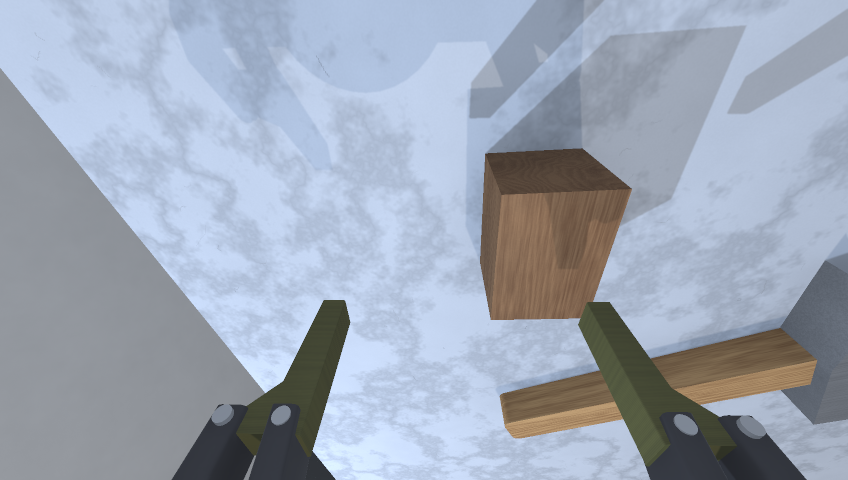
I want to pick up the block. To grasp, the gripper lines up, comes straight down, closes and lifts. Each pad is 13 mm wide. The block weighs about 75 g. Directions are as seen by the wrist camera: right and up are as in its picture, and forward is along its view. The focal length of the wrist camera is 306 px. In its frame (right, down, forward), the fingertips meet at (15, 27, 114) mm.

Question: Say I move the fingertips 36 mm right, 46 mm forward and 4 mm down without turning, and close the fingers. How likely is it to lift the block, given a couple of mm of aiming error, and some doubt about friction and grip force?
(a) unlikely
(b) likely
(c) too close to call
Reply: c

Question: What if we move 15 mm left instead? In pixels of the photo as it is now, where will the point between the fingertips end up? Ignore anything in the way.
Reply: (424, 313)

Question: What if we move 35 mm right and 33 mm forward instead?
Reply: (528, 296)

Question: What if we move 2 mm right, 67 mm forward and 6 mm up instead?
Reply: (452, 276)

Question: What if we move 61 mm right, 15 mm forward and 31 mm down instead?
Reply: (601, 378)
